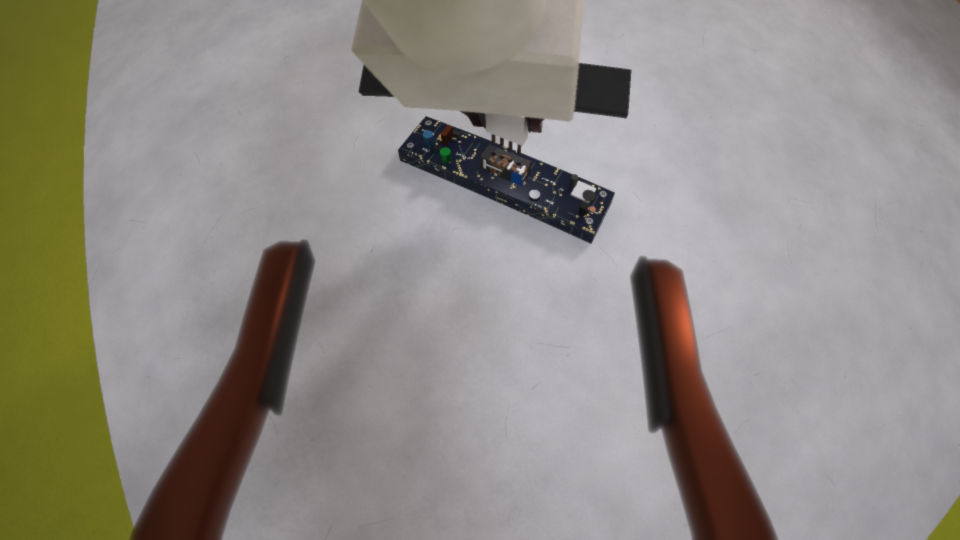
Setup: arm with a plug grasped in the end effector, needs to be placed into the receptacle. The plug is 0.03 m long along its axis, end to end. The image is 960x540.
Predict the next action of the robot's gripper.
It's lined up and straight, so push it straight in.

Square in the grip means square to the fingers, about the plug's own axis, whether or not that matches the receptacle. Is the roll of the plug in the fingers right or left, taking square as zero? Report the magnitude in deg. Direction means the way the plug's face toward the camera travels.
Left, 18°
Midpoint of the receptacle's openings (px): (505, 158)
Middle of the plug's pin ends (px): (506, 147)
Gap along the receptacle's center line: 0.0100 m
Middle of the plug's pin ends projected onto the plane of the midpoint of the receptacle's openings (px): (505, 158)
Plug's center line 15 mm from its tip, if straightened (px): (506, 128)
